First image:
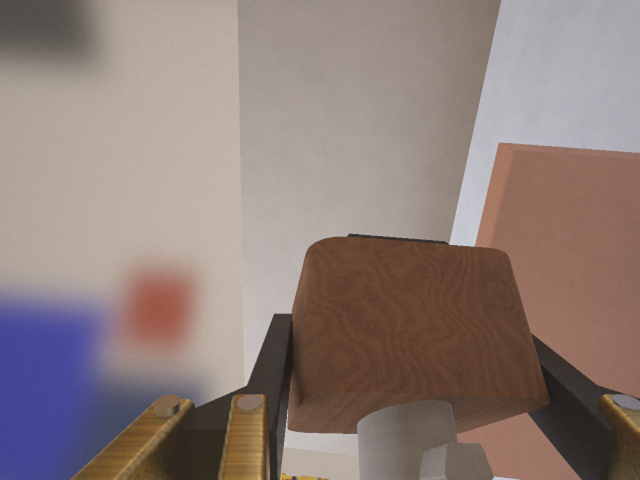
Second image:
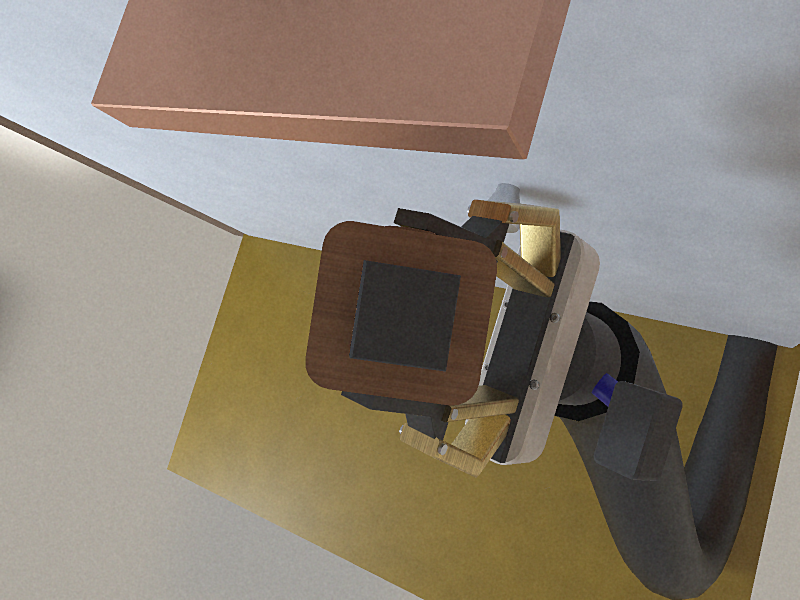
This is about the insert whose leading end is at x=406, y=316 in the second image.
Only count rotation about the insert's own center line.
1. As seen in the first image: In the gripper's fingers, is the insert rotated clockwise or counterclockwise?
Clockwise
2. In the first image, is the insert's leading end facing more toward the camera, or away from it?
Away
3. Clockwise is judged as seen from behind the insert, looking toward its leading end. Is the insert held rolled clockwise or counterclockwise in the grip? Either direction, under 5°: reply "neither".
Clockwise
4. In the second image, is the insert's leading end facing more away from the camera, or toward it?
Toward
